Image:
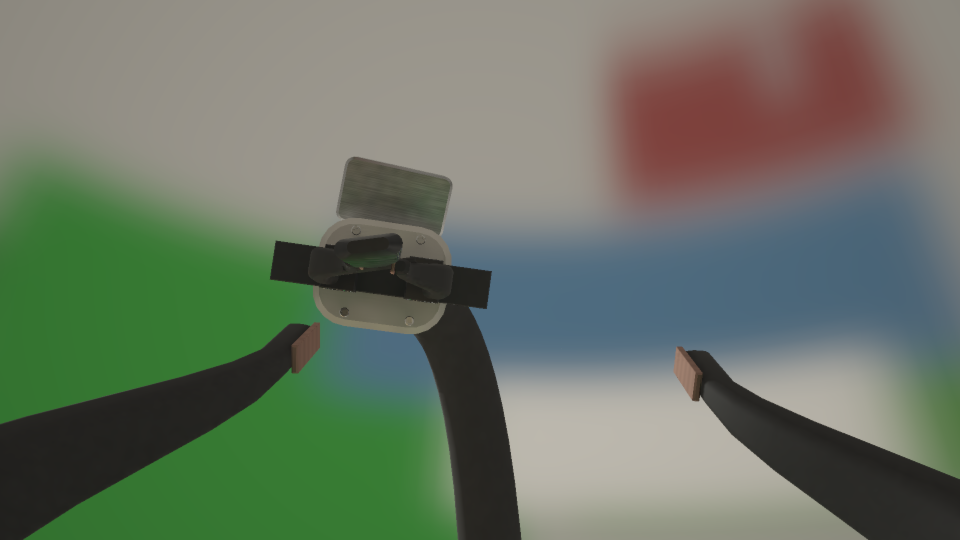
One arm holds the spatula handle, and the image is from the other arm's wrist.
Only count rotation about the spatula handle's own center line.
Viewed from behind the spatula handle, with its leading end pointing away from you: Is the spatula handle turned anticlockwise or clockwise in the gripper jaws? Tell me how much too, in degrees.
Clockwise, 16 deg

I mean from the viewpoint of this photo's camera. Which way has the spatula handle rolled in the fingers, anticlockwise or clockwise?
Anticlockwise

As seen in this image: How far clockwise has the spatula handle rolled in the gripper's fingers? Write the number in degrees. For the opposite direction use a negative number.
-16

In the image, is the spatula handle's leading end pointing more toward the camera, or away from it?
Toward

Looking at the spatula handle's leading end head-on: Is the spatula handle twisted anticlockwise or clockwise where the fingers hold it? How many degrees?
Anticlockwise, 16 deg
